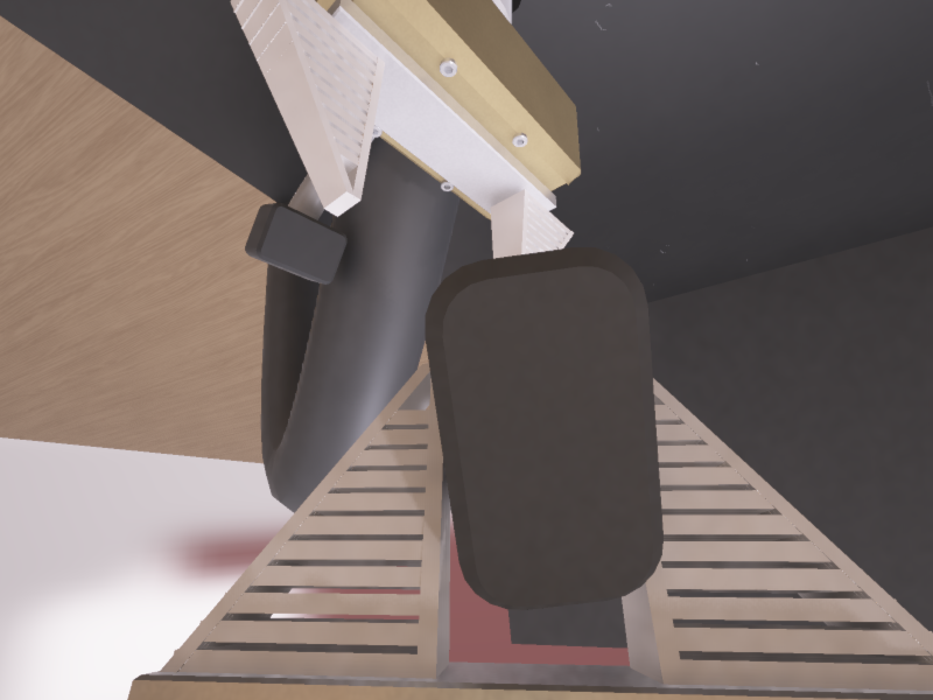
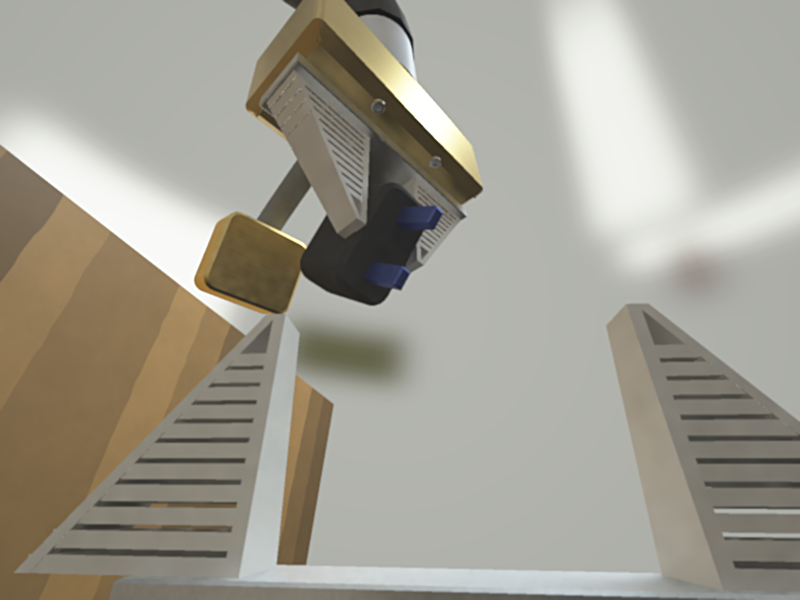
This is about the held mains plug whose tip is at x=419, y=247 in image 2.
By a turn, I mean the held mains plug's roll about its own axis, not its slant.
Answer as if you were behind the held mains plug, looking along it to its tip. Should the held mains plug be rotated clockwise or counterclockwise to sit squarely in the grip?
Clockwise
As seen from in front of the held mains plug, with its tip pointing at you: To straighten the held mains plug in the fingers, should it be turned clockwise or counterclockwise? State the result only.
Counterclockwise
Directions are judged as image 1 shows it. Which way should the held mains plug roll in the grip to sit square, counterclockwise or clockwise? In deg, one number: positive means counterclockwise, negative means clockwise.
-5.3
